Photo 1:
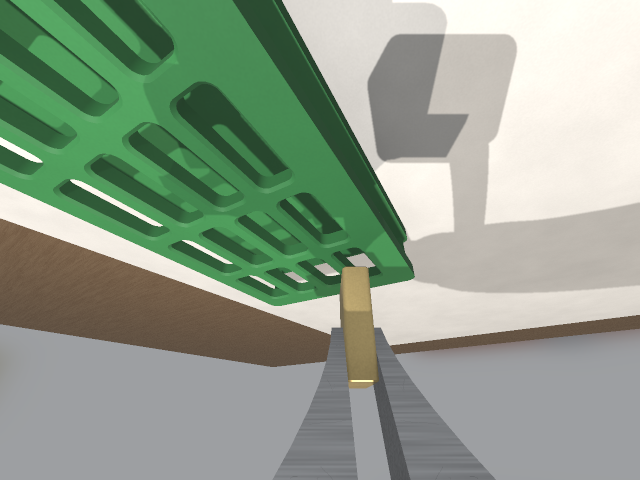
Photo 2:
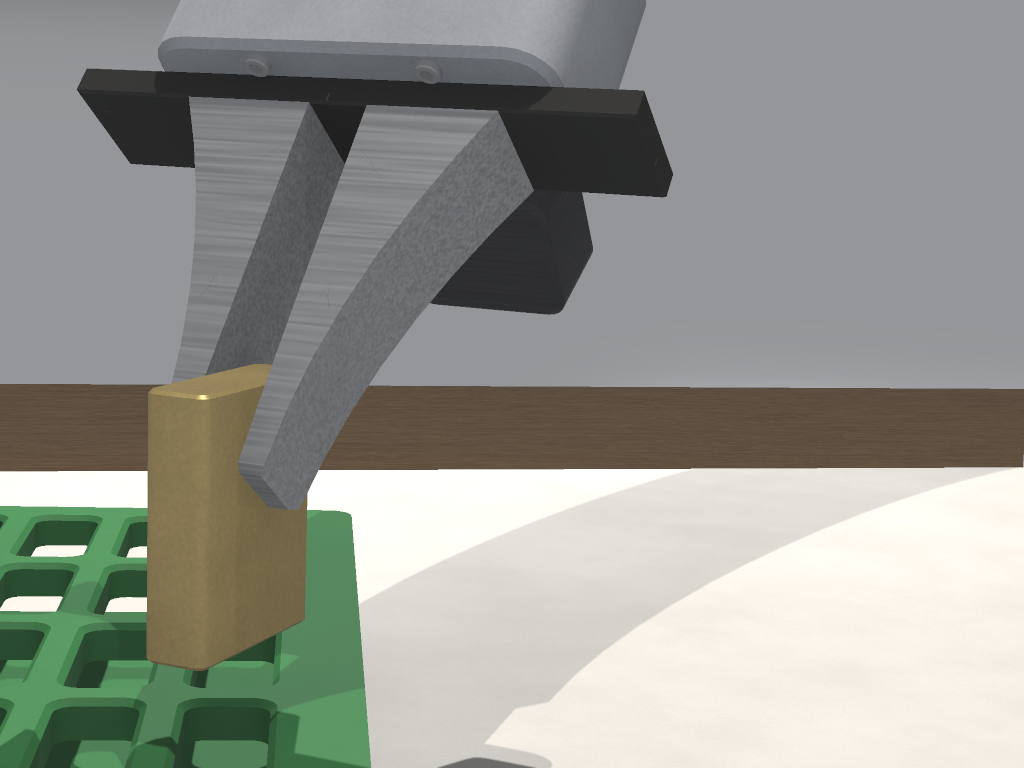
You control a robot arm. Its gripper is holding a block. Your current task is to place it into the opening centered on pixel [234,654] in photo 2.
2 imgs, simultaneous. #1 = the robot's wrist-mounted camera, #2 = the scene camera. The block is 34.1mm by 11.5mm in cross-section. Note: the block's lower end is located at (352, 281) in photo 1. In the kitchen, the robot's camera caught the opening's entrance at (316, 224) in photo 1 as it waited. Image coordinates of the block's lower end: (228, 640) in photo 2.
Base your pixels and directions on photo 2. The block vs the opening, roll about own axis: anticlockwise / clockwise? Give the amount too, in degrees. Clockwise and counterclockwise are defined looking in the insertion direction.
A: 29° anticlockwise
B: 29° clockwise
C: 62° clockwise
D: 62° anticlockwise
B
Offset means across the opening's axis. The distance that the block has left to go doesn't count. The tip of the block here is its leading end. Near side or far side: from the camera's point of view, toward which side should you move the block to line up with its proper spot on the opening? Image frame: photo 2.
Far side
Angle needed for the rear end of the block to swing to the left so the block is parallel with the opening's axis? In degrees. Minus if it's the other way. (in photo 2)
0
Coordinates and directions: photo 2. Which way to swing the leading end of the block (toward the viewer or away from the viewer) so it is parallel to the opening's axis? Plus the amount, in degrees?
0°
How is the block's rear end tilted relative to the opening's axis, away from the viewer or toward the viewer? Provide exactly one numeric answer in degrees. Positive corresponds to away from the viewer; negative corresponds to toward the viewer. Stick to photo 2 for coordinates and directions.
0
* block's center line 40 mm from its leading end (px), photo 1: (357, 373)
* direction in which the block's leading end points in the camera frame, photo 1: [0.00, -0.83, 0.55]
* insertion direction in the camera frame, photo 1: [0.00, -0.83, 0.55]
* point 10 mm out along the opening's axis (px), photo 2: (235, 602)
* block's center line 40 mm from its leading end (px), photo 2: (232, 405)
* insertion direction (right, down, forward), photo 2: [-0.04, 0.99, 0.16]
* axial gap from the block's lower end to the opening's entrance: 13.2 mm
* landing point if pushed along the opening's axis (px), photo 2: (227, 715)
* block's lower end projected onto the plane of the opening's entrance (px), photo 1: (351, 257)
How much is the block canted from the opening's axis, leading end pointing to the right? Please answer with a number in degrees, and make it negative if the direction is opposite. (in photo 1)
0
